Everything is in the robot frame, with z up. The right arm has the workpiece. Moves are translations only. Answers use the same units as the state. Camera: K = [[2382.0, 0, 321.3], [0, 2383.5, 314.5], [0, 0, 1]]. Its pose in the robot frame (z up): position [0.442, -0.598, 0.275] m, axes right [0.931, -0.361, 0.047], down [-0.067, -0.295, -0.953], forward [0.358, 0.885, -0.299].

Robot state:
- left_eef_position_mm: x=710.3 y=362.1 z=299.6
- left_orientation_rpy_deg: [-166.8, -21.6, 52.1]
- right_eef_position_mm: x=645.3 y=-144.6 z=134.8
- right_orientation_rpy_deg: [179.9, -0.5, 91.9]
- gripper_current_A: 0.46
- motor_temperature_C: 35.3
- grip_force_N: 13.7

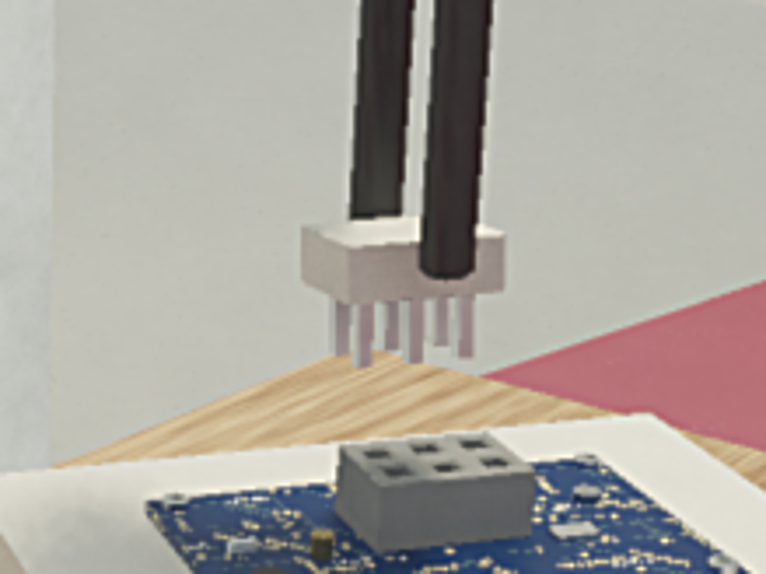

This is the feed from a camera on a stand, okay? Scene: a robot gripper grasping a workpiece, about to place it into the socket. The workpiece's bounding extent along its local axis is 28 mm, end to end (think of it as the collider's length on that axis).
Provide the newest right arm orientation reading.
[179.9, -0.5, 91.9]
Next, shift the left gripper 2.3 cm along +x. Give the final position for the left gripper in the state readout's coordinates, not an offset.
x=733.3 y=362.1 z=299.6
